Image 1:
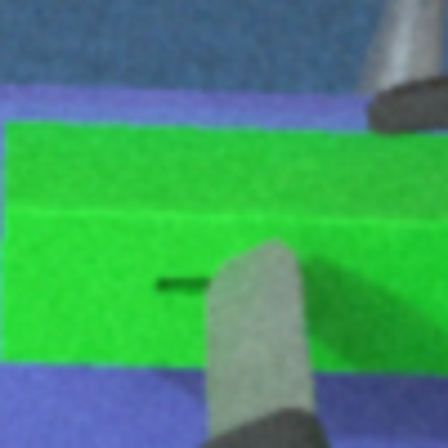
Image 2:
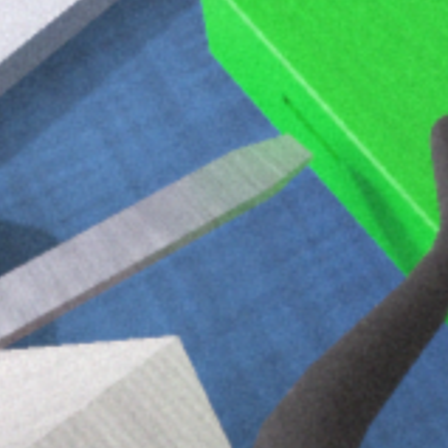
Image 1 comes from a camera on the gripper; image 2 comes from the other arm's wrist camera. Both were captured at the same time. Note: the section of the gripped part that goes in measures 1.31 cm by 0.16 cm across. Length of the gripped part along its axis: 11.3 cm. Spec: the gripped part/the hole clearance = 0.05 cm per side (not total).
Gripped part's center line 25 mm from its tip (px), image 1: (255, 335)
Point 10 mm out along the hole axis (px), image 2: (257, 164)
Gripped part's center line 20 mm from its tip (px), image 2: (178, 213)
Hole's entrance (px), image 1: (203, 286)
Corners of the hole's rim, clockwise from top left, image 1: (156, 277), (253, 280), (250, 296), (154, 293)
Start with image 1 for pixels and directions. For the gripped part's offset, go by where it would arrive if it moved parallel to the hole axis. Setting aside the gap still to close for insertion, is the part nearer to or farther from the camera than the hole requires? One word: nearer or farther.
nearer
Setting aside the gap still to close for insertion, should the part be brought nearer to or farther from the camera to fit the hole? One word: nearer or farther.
farther
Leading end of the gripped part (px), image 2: (301, 146)
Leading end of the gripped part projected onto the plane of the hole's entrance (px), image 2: (331, 125)
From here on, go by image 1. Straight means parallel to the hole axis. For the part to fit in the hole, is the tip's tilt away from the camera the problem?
Yes
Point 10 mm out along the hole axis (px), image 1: (210, 319)
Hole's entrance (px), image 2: (311, 128)
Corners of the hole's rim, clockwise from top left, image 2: (283, 93), (339, 156), (339, 165), (283, 102)
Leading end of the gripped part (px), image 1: (250, 252)
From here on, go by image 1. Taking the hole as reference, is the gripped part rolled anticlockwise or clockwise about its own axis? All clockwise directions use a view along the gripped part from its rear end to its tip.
Anticlockwise
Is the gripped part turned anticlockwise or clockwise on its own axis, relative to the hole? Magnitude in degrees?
31° anticlockwise
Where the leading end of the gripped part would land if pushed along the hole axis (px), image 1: (246, 235)
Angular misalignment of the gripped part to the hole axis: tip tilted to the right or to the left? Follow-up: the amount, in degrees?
5° right
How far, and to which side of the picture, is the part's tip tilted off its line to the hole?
5° to the right
